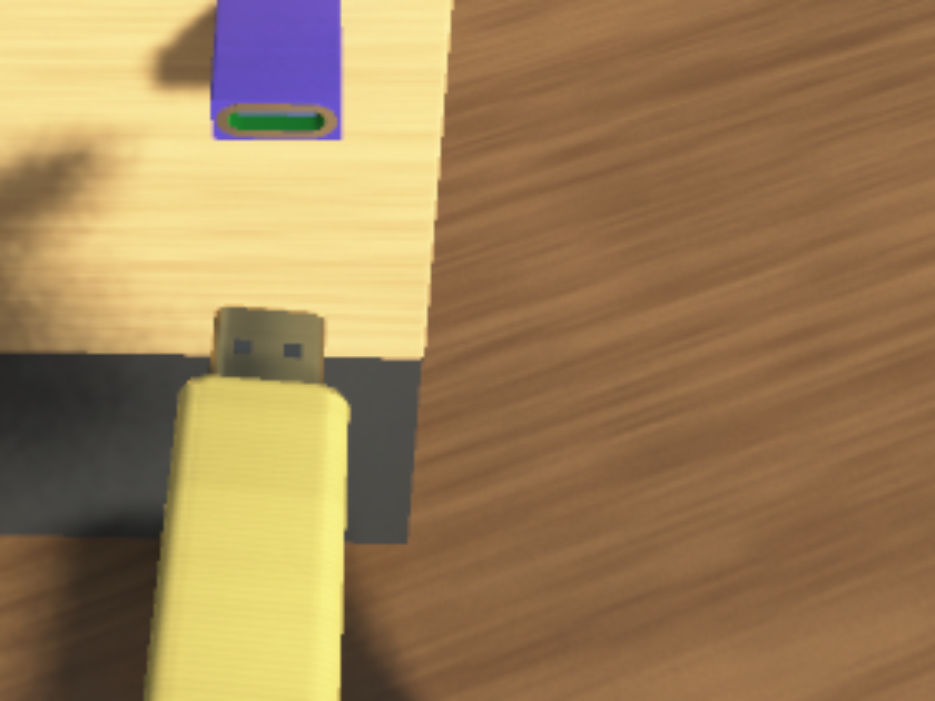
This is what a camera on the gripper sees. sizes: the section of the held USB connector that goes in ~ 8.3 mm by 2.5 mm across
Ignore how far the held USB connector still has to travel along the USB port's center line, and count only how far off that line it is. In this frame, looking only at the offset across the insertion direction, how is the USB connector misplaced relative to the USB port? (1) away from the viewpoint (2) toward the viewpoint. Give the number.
2
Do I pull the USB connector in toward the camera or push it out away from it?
Push it out away from the camera, 4.3 mm.
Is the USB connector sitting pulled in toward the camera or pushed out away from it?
Pulled in toward the camera, 4.3 mm.
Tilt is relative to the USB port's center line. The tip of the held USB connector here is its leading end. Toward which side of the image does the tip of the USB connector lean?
Right
